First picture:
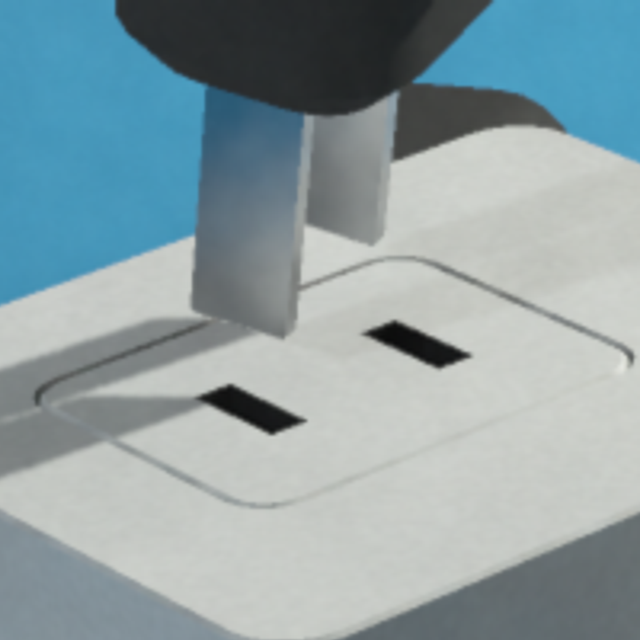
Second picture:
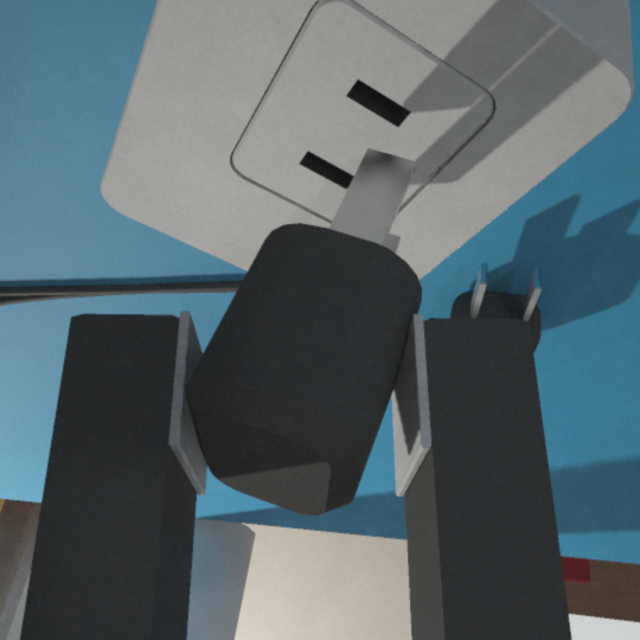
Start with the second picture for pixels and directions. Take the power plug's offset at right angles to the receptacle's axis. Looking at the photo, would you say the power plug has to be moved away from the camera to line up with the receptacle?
No

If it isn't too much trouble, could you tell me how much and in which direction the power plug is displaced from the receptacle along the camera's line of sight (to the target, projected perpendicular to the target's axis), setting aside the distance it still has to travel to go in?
5 mm away from the camera

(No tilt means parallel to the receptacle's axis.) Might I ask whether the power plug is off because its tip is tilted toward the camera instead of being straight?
No

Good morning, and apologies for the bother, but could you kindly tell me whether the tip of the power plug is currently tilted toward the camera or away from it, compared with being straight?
Away

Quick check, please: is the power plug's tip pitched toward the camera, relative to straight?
No

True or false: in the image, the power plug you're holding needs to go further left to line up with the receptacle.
True

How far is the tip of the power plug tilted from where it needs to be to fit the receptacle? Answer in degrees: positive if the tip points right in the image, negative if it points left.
+11°

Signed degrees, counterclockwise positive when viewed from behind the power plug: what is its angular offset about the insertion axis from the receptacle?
+27

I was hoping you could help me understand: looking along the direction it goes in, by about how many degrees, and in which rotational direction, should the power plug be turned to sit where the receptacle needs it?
27° clockwise
